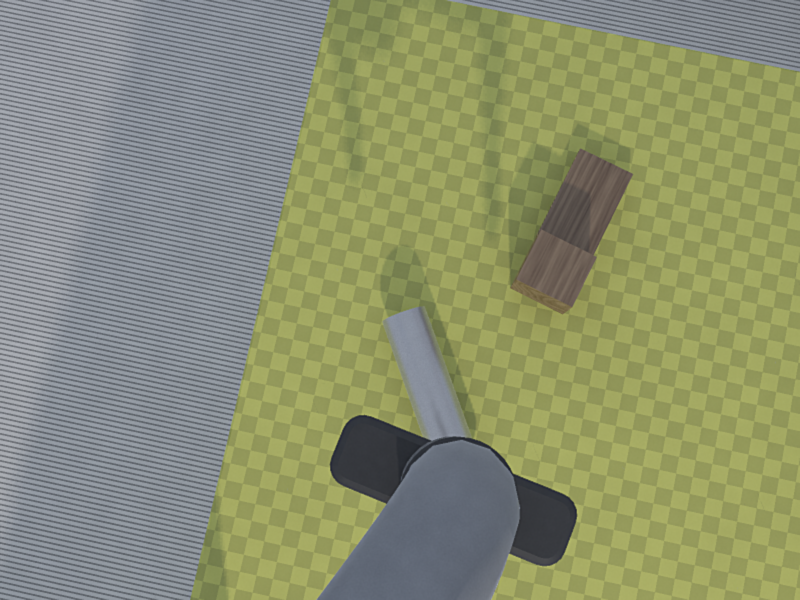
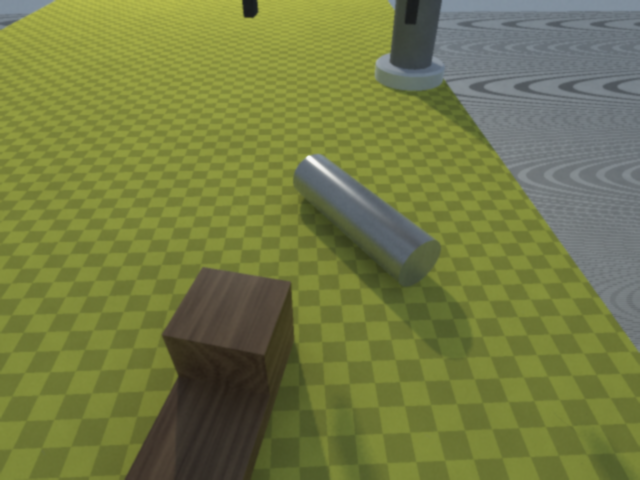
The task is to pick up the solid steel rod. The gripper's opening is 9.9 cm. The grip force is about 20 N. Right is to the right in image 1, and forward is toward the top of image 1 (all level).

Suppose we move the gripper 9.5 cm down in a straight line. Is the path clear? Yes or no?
Yes
